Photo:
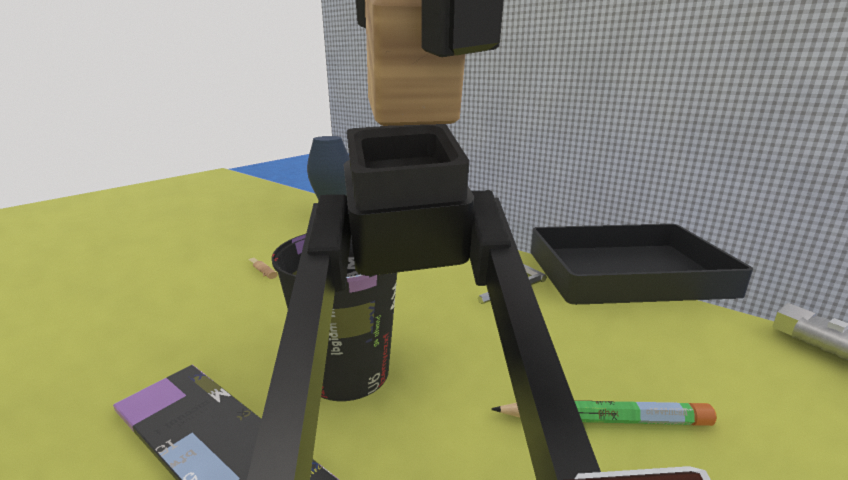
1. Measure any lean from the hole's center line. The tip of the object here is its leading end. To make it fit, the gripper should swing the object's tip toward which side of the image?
Right
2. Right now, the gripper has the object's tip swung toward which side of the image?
Left
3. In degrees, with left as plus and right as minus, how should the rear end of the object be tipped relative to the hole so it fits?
+2.4°
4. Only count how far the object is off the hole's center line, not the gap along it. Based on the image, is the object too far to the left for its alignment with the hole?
No
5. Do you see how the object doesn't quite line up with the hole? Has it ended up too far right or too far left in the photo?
It's ended up too far right.
